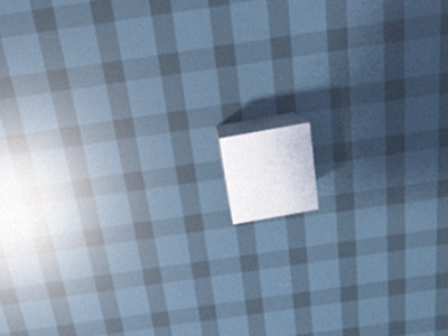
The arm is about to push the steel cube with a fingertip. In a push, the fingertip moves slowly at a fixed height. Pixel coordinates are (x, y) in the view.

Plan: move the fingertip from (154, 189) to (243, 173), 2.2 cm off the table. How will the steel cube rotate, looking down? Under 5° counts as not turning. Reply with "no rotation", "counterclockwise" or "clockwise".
no rotation
